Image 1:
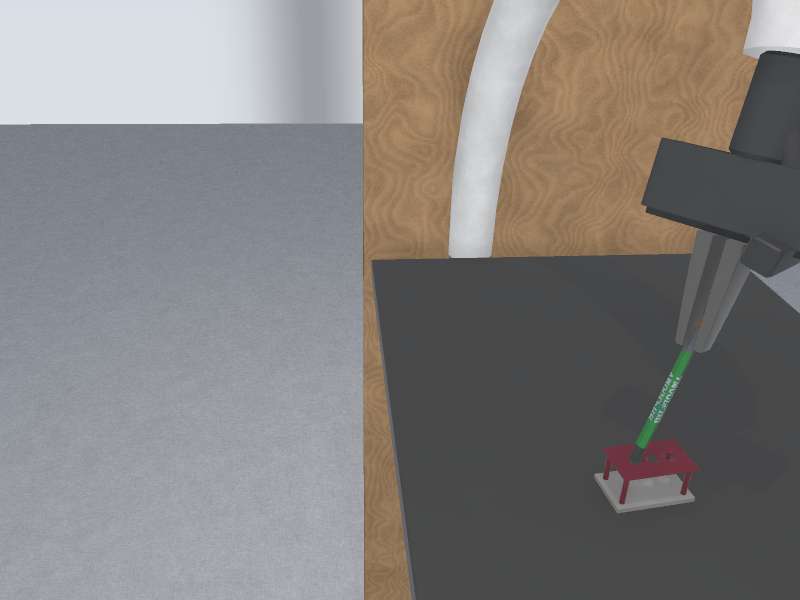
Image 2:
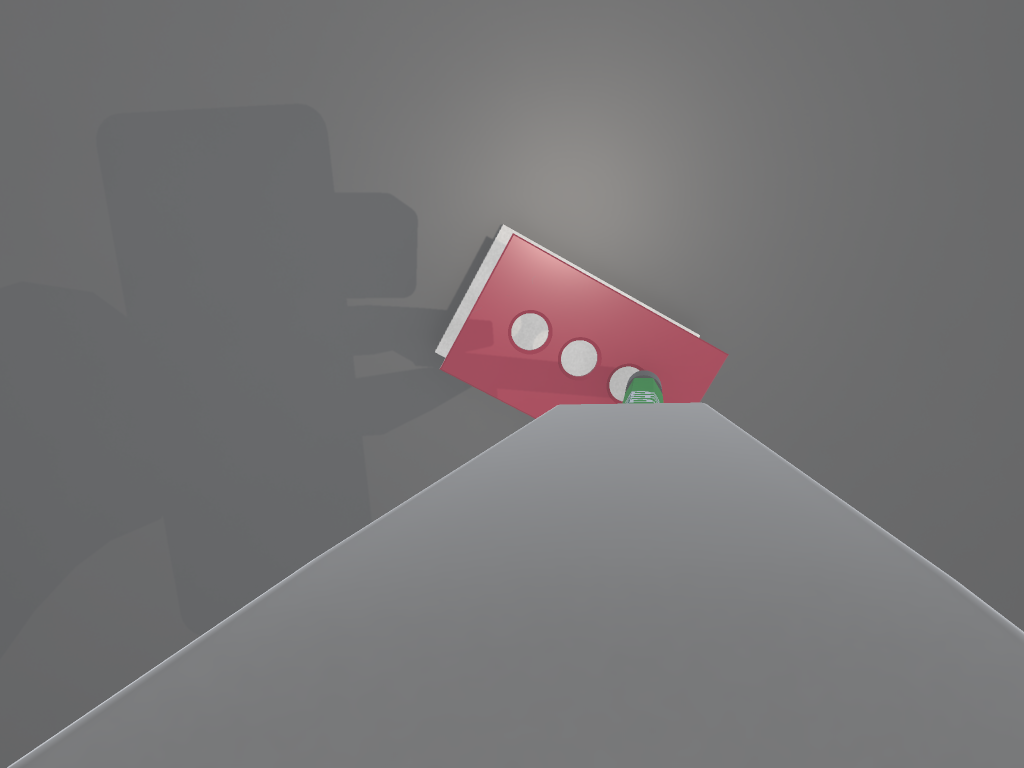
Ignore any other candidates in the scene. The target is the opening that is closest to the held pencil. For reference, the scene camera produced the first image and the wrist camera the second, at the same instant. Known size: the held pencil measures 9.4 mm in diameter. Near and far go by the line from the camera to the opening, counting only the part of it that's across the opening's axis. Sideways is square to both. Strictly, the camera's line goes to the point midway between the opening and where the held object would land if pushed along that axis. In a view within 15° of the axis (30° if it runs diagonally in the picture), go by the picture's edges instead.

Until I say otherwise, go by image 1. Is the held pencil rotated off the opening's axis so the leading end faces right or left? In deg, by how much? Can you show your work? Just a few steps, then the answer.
Leading end at x=634, y=459
50 mm back along its center line: x=658, y=410
If it were straight, that would be at x=644, y=412
The difference has a component of 13.2 px right
At about 1.29 px/mm, that's 13.2 / 1.29 = 10.2 mm
Its rear end leans asin(10.2 / 50) = 12° that way, so its leading end points left
Answer: 12° left

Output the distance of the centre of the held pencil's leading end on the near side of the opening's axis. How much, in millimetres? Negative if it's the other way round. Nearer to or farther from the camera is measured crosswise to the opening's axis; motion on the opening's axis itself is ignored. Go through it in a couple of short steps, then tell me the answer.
Image 1: leading end at x=634, y=459, opening at x=635, y=460
Image 2: leading end at x=644, y=386, opening at x=628, y=385
Let g be the gap along the axis, d the offset away from image 1's camera, and s the offset to the right in image 1
s ≈ -1.6 mm
In image 1 it looks 0.1 mm out along the axis: 0.79 g + 0.62 d = 0.1
In image 2 it looks -2.6 mm across the axis (down is positive): 0.93 d - 0.37 s = -2.6
Solving: g = 2.8 mm, d = -3.4 mm
Answer: 3.4

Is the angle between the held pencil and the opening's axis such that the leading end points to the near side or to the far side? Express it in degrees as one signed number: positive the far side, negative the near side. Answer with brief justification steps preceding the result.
If it were straight, the held pencil would be seen about 52° from end-on
It's seen about 64° from end-on
Its rear end leans 64 - 52 = 12° to the far side, so its leading end points to the near side
Answer: -12

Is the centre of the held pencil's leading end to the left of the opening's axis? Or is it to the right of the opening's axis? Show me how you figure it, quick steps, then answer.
Leading end at x=634, y=459, opening at x=635, y=460
Gap along the axis ≈ 2.9 mm
Pushed straight in, it lands at x=633, y=462
Its miss has a component of 1.9 px left
Scale that way ≈ 1.24 px/mm
Offset = 1.9 / 1.24 = 1.5 mm
Answer: Left
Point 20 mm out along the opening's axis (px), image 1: x=640, y=441
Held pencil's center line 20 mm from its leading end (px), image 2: x=643, y=396
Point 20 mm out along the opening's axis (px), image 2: x=646, y=402
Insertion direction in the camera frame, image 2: [-0.07, -0.20, 0.98]
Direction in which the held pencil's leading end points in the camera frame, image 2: [0.19, -0.10, 0.98]
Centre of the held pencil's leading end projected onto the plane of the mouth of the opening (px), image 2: x=641, y=384

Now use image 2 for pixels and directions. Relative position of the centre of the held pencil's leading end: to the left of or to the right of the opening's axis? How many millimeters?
3.8 mm right

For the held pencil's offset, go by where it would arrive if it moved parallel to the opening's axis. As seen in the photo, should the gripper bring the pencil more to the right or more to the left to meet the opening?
It should bring it more to the left.
